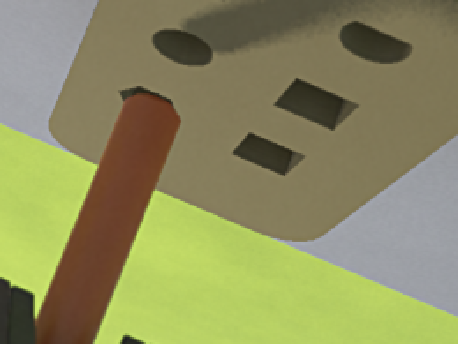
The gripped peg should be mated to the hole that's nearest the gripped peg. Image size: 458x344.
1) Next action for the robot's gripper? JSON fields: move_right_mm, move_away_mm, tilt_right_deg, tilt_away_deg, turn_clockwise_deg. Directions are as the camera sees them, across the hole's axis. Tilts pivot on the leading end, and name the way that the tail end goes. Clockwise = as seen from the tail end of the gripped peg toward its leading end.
{"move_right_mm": 0.5, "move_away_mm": -0.2, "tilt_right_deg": 1, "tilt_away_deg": -2, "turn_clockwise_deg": 0}
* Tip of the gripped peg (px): [154, 106]
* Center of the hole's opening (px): [182, 48]
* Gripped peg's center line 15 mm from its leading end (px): [102, 236]
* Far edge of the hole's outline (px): [176, 62]
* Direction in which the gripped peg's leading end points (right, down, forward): [0.37, -0.90, 0.23]
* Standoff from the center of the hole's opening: 7.2 mm
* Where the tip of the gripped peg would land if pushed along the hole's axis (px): [177, 47]
